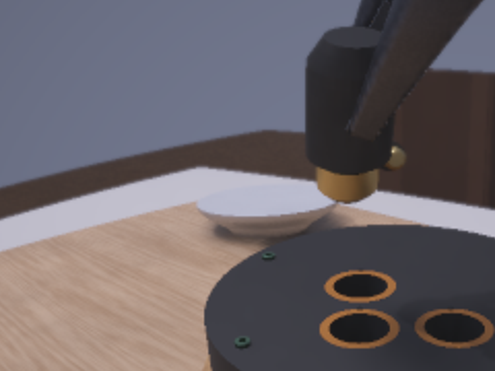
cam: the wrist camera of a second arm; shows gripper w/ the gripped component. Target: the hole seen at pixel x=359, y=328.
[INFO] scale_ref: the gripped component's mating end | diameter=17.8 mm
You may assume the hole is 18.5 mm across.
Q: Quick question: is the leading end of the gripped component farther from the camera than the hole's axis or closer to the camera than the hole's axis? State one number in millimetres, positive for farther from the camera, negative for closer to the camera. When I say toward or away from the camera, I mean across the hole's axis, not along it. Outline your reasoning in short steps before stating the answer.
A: Tip at [346, 191], hole at [359, 328]
Gap along the axis ≈ 37.9 mm
Pushed straight in, it lands at [348, 305]
Its miss has a component of 22.7 px farther from the camera
Scale that way ≈ 1.56 px/mm
Offset = 22.7 / 1.56 = 14.6 mm
So: 14.6
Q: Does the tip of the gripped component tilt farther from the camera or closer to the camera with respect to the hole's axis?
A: Farther
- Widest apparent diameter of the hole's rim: 61 px
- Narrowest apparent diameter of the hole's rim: 30 px
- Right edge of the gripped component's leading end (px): [368, 192]
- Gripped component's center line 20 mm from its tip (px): [349, 132]
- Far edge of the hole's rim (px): [358, 313]
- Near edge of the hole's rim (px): [359, 343]
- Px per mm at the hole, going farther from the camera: 1.7
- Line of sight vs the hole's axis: 60°
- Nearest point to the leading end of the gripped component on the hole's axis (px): [358, 208]
